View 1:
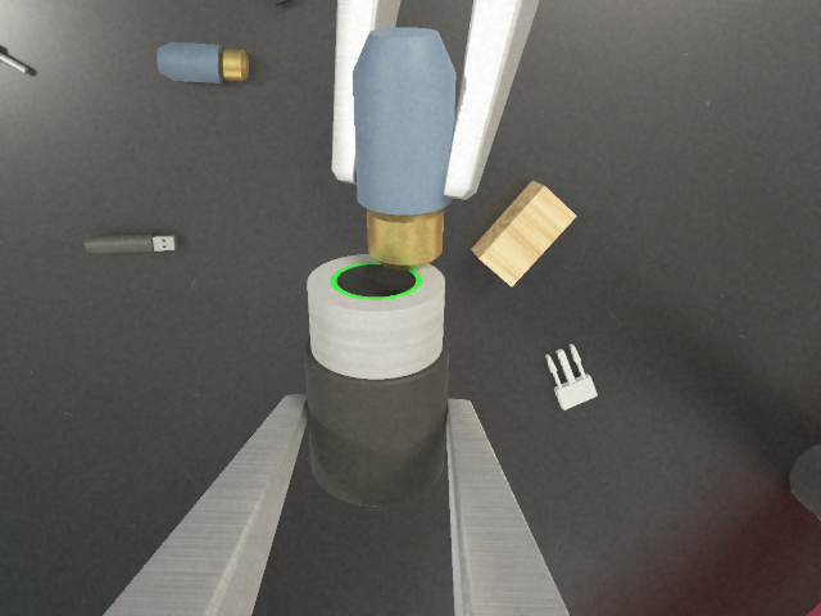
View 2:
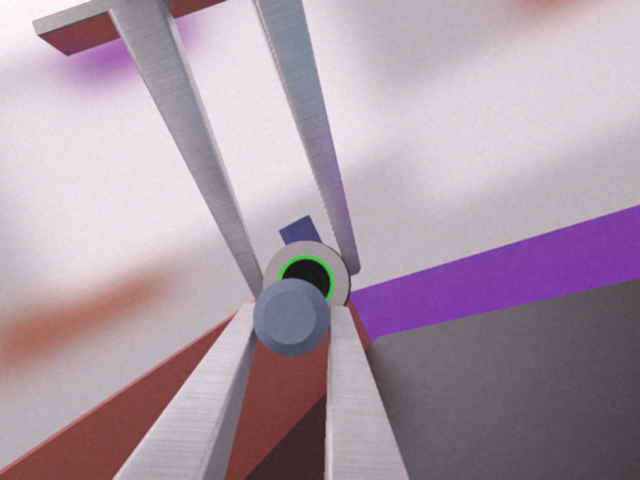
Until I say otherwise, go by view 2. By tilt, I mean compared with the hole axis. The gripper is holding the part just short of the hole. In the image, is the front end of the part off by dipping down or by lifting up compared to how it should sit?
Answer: down

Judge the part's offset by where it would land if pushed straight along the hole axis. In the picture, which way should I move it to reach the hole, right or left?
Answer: right

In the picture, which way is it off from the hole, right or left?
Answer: left

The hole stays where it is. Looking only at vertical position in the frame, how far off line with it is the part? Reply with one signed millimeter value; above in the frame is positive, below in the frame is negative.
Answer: -11 mm
